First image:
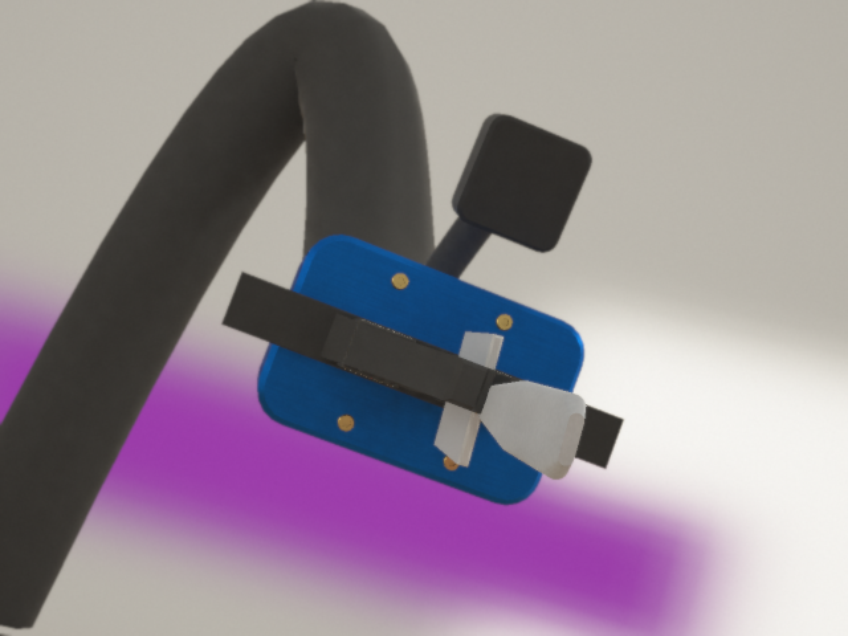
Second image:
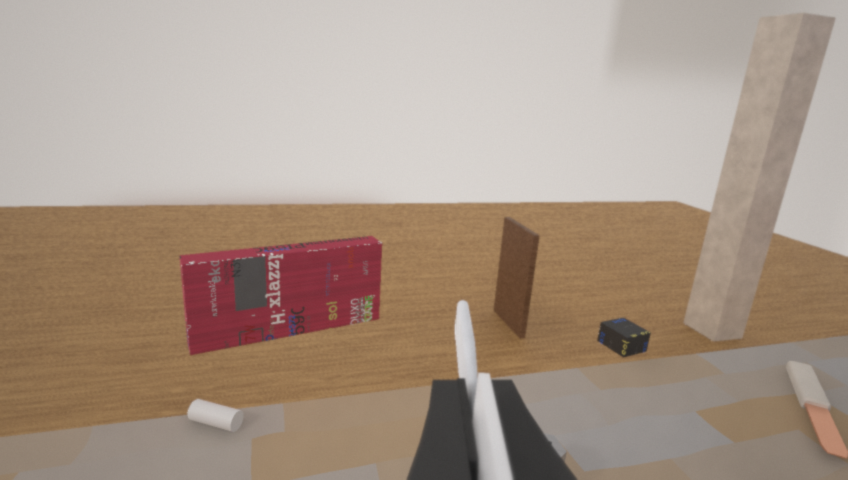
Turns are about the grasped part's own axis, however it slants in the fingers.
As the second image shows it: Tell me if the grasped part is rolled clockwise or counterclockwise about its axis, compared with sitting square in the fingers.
clockwise
